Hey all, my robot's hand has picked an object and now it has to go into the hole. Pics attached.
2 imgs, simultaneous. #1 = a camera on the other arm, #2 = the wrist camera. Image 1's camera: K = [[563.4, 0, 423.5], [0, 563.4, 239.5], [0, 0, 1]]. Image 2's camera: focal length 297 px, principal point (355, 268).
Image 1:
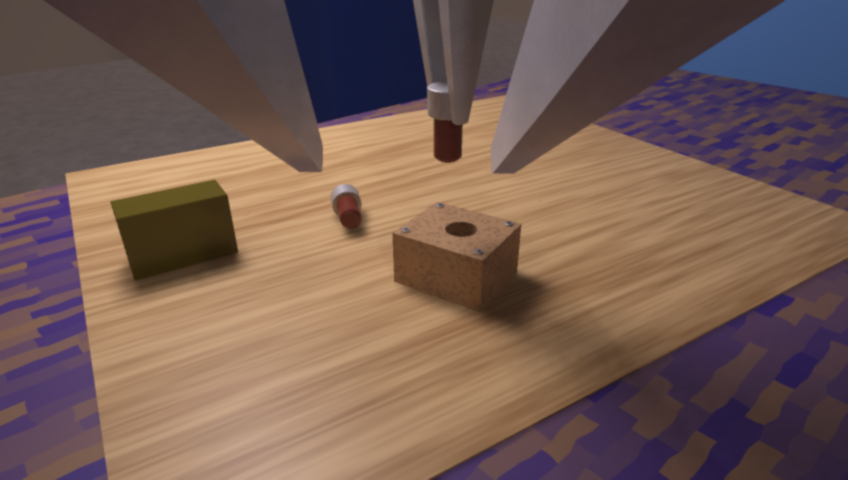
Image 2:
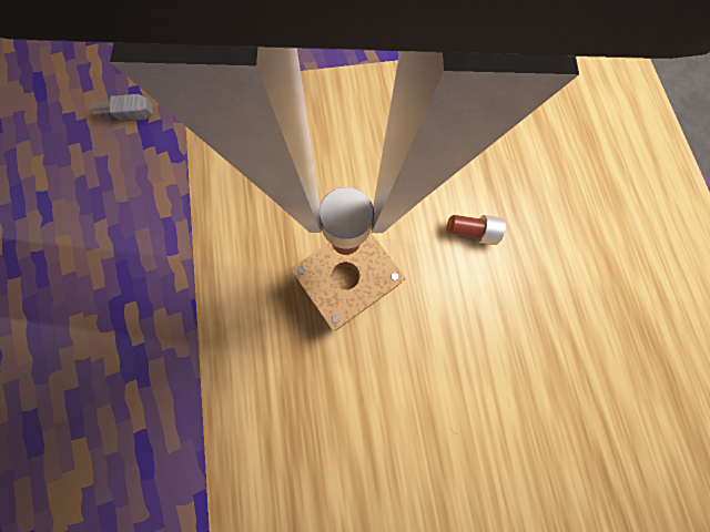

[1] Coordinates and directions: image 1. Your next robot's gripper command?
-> Move the object 8.4 mm right and 4.0 mm to the far side. Then push it straight in.
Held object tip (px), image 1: (447, 159)
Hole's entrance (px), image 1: (461, 229)
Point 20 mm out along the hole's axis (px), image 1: (462, 197)
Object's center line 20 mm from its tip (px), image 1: (448, 122)
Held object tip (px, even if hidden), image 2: (346, 241)
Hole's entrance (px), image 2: (345, 275)
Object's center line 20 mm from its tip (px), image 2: (346, 228)
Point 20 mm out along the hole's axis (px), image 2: (345, 269)
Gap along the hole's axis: 44.0 mm
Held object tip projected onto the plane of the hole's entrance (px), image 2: (345, 261)
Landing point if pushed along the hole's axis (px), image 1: (446, 232)
